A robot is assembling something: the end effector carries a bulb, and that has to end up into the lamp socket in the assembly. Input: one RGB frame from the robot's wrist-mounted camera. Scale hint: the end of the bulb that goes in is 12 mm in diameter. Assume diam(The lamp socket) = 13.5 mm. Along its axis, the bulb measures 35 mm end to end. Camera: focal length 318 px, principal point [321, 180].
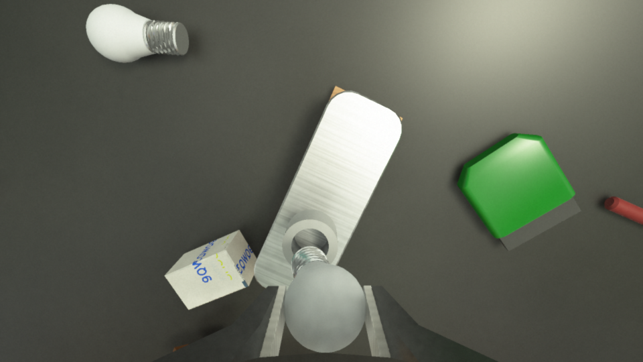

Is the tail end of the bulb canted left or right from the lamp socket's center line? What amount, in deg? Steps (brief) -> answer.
Leading end at [308, 262]
30 mm back along its center line: [329, 318]
If it were straight, that would be at [302, 319]
The difference has a component of 26.9 px right
At about 4.28 px/mm, that's 26.9 / 4.28 = 6.3 mm
Its tail end leans asin(6.3 / 30) = 12° that way, so its leading end points left
Final answer: right, 12 deg

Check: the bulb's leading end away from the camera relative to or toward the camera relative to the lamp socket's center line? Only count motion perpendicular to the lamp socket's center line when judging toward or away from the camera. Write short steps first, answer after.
Leading end at [308, 262], lamp socket at [310, 246]
Gap along the axis ≈ 10.8 mm
Pushed straight in, it lands at [310, 249]
Its miss has a component of 2.9 px away from the camera
Scale that way ≈ 2.63 px/mm
Offset = 2.9 / 2.63 = 1.1 mm
Final answer: away
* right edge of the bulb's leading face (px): [325, 262]
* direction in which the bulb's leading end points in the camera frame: [-0.20, -0.19, 0.96]
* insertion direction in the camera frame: [0.01, -0.19, 0.98]
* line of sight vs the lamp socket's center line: 22 deg
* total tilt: 12 deg
